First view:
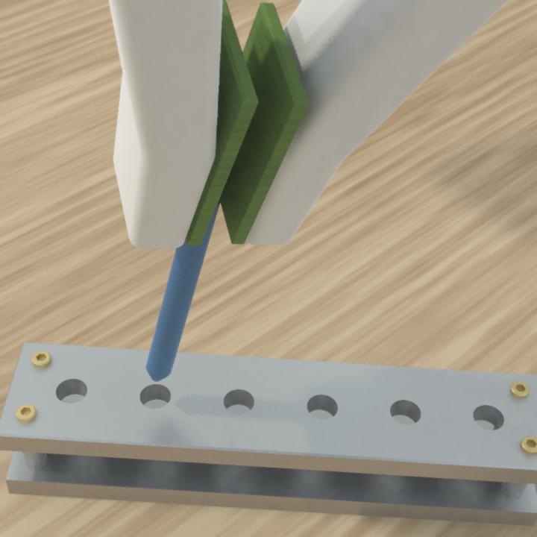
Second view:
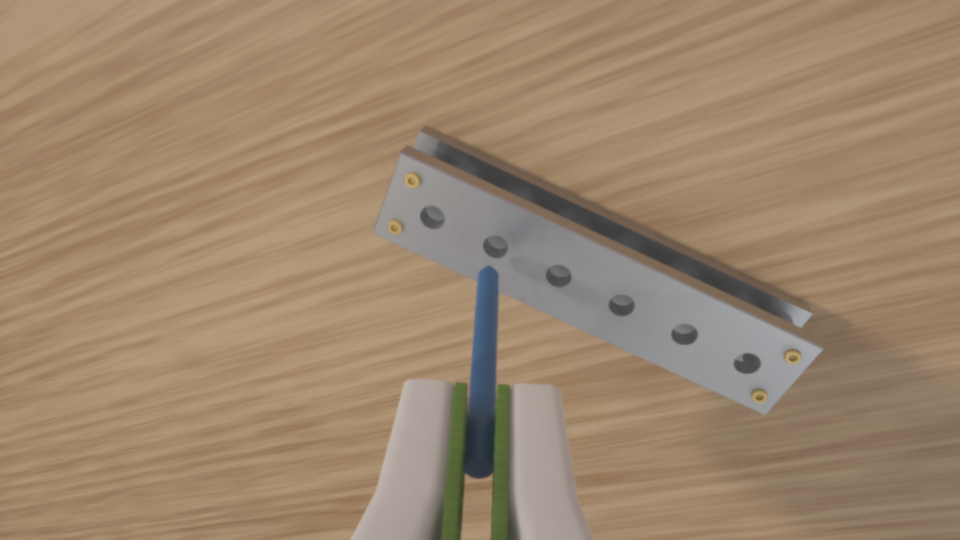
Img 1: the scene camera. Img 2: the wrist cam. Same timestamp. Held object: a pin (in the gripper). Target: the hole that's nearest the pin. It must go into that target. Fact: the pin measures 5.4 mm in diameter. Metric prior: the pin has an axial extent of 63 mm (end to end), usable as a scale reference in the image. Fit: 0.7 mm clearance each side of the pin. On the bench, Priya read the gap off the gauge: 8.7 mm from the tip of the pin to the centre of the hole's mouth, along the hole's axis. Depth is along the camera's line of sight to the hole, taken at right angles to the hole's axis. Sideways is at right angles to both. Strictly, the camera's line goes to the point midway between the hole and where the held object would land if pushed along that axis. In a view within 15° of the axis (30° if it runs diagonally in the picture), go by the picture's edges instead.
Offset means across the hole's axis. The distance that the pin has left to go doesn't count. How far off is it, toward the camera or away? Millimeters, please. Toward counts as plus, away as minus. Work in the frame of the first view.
+2 mm
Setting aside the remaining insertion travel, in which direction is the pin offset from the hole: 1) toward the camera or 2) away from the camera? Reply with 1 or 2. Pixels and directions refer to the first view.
1
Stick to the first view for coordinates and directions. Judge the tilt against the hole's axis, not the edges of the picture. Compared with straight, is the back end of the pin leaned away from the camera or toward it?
Toward the camera
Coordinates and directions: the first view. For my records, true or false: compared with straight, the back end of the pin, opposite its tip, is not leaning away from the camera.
True
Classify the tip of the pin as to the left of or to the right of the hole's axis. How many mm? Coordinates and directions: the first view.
0 mm
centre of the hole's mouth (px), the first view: [155, 396]
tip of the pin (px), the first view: [156, 377]
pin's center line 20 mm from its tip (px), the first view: [173, 315]
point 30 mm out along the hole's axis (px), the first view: [150, 300]
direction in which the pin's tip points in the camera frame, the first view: [-0.25, 0.68, 0.69]
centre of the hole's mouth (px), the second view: [495, 246]
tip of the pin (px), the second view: [488, 269]
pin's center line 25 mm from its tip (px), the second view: [485, 332]
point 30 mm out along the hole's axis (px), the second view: [469, 307]
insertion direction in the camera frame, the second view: [0.22, -0.48, 0.85]
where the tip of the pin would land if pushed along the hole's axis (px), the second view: [495, 253]
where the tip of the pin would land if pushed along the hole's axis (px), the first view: [157, 402]
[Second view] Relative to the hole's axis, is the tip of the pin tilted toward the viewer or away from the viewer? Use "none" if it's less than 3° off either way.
none
